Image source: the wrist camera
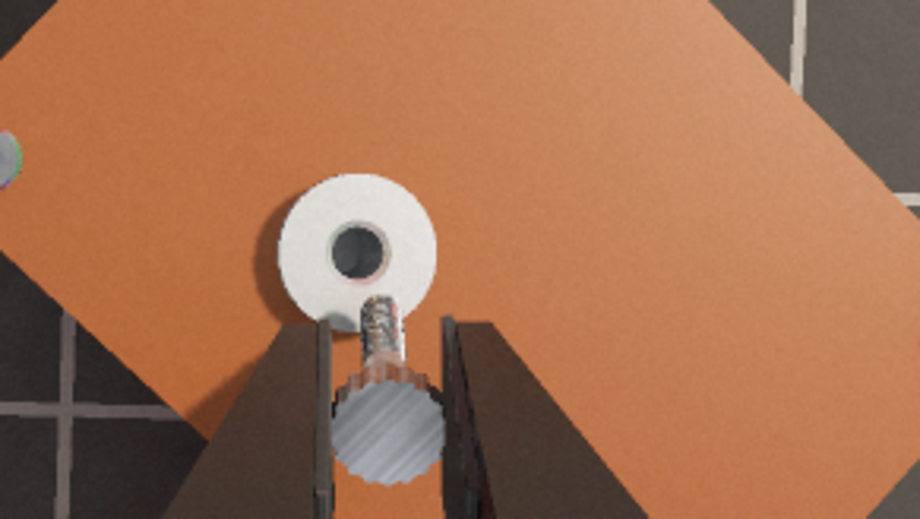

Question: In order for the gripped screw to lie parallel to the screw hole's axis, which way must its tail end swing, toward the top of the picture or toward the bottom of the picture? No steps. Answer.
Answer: up
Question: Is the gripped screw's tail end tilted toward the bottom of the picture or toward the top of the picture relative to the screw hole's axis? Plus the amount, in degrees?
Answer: 19.9 degrees down
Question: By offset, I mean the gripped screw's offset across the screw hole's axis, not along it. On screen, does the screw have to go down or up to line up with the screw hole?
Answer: Up
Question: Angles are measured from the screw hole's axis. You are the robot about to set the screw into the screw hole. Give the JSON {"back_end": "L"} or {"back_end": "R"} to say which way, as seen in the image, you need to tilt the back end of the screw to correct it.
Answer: {"back_end": "R"}
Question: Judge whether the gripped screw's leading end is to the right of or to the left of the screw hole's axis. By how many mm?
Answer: 1.6 mm right
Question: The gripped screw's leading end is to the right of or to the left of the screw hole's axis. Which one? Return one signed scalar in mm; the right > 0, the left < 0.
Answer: 1.6
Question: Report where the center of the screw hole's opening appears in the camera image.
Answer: x=358, y=253
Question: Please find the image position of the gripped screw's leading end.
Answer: x=381, y=312
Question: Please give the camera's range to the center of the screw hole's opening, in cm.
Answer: 15.7 cm
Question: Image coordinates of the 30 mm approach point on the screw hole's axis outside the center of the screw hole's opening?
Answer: x=416, y=264
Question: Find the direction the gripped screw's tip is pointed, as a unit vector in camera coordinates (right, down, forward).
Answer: [-0.02, -0.39, 0.92]
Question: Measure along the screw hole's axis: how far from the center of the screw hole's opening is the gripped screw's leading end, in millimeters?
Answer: Unclear from nearly end-on: probably 0 to 11 mm. A look from the side would help.
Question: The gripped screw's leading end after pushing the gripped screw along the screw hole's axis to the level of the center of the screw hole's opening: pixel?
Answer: x=375, y=309
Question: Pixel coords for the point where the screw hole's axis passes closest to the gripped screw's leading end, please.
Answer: x=364, y=254
